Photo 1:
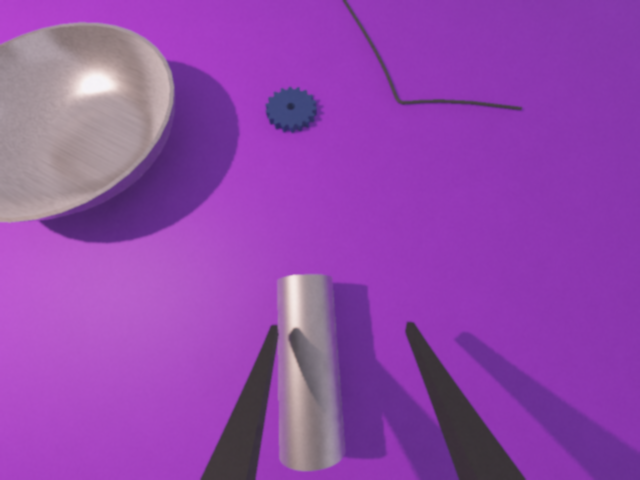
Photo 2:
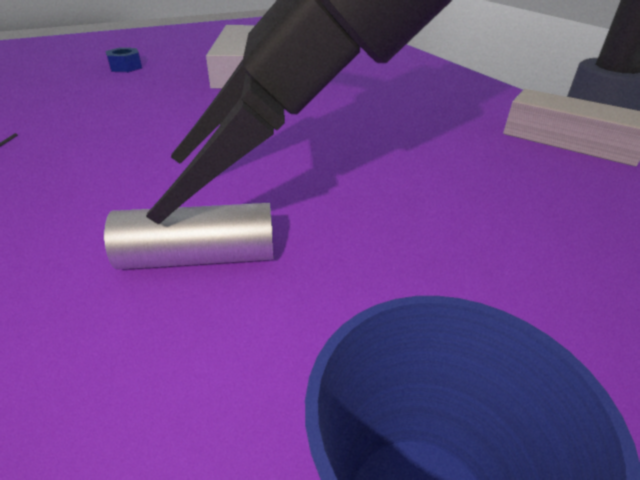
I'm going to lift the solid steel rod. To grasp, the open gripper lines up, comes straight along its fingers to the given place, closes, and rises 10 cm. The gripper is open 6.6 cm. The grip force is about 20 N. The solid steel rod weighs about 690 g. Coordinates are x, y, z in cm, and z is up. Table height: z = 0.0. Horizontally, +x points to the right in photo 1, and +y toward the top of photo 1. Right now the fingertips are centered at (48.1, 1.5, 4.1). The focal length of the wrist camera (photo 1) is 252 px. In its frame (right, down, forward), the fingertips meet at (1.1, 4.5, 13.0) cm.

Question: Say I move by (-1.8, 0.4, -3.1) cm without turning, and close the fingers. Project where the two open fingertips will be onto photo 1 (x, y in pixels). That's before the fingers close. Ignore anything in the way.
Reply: (258, 321) and (360, 318)

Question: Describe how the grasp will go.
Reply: It's held firmly, and lifts cleanly.
